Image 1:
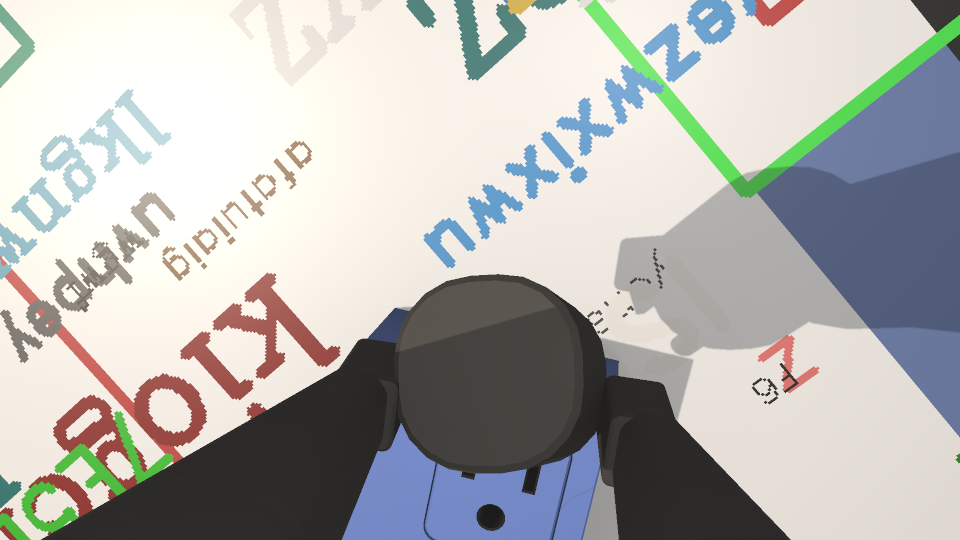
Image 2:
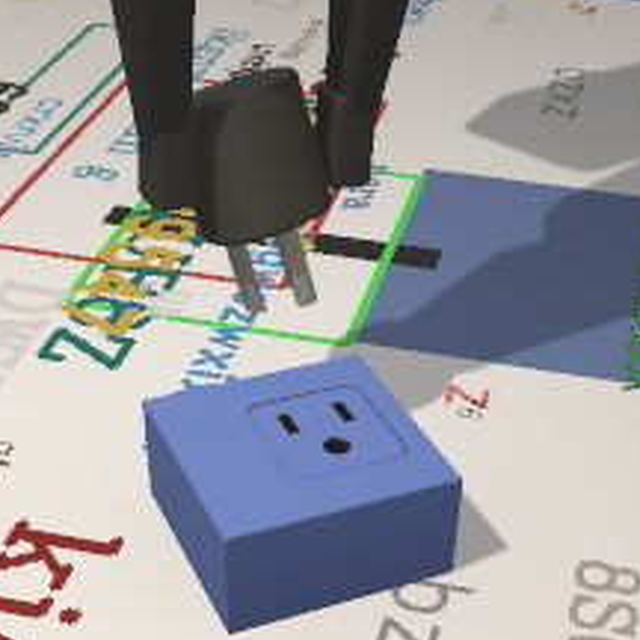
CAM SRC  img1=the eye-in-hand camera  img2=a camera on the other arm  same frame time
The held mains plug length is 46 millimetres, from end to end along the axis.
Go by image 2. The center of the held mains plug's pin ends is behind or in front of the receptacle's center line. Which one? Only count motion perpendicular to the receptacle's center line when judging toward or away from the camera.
Behind
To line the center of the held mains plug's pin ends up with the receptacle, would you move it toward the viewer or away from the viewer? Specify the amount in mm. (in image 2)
Toward, 29.5 mm
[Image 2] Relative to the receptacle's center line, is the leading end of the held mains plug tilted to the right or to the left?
Right
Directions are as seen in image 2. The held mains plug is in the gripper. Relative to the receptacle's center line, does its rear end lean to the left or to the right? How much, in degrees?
Left, 17°
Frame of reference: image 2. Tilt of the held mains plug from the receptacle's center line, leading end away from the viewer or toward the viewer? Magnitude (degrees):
Toward, 14°
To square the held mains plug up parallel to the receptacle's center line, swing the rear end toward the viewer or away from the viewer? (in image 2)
Toward
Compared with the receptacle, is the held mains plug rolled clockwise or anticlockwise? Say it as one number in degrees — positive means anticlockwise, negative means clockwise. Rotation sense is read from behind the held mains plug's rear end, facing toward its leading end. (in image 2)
17
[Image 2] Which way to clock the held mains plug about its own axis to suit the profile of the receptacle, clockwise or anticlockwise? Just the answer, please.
Clockwise
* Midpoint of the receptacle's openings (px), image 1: (496, 491)
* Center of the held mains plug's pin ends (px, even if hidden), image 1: (544, 383)
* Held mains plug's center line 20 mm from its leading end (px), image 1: (522, 379)
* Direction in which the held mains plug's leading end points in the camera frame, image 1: [0.25, 0.14, 0.96]
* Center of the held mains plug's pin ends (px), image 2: (291, 301)
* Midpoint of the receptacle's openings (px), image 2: (325, 430)
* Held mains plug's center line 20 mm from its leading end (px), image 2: (264, 211)
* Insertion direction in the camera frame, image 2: [-0.03, 0.72, 0.69]
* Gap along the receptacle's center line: 13.5 mm
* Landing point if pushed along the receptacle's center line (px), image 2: (291, 355)
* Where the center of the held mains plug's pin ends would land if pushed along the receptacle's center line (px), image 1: (550, 360)
